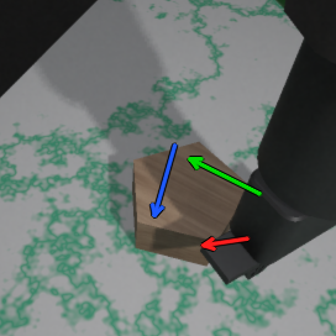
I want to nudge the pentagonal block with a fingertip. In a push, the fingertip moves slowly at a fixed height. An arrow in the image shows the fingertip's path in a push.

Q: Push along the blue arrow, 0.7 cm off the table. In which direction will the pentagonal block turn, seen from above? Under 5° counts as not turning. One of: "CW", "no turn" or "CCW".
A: CCW
